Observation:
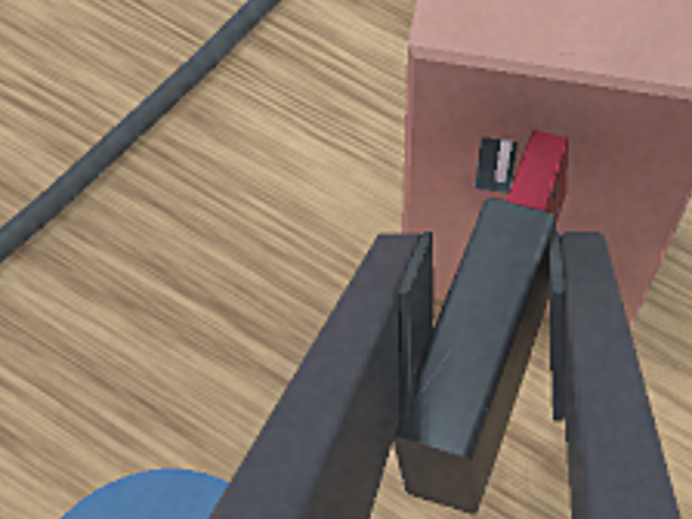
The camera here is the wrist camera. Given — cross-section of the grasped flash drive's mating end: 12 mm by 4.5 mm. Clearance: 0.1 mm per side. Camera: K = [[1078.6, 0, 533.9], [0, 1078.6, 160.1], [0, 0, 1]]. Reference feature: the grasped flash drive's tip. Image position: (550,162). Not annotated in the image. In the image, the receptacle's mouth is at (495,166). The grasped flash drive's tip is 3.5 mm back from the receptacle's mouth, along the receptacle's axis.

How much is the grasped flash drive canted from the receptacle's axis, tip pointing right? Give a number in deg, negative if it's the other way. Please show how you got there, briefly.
Tip at (550,162)
30 mm back along its center line: (471,380)
If it were straight, that would be at (524,394)
The difference has a component of 54.5 px left
At about 9.4 px/mm, that's 54.5 / 9.4 = 5.8 mm
Its rear end leans asin(5.8 / 30) = 11° that way, so its tip points right
Answer: +11
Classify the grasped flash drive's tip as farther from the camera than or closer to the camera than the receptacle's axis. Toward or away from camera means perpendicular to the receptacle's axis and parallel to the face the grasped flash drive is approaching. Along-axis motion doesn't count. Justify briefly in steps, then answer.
Tip at (550,162), receptacle at (495,166)
Gap along the axis ≈ 3.5 mm
Pushed straight in, it lands at (552,139)
Its miss has a component of 33.8 px closer to the camera
Scale that way ≈ 4.46 px/mm
Offset = 33.8 / 4.46 = 7.6 mm
Answer: Closer
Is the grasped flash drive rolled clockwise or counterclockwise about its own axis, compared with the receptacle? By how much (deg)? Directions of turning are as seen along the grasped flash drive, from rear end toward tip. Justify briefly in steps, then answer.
Across its tip, its midline runs from (532,158) to (568,166)
Matched to the receptacle, that would run from (532,156) to (567,168)
So it's rolled about 7° counterclockwise
Answer: Counterclockwise, 7 degrees
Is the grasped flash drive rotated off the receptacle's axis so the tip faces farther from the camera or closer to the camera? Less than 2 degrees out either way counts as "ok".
ok
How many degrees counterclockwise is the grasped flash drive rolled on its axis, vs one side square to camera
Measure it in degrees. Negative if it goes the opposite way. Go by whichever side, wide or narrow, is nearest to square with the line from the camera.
+11
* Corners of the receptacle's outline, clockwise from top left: (481,136), (518,142), (509,193), (474,188)
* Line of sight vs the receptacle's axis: 56 degrees
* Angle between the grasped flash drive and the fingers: 46 degrees
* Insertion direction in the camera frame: [0.10, -0.82, 0.56]
